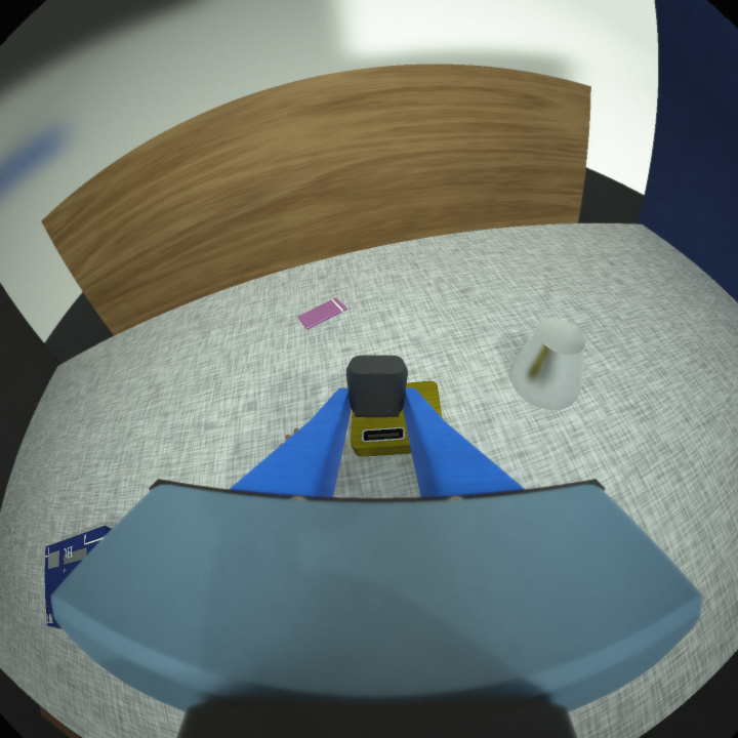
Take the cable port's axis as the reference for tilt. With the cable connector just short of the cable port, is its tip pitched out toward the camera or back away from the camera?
Back away from the camera
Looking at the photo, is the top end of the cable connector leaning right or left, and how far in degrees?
Right, 7°
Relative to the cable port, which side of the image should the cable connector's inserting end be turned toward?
Right
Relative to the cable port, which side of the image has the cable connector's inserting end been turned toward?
Left
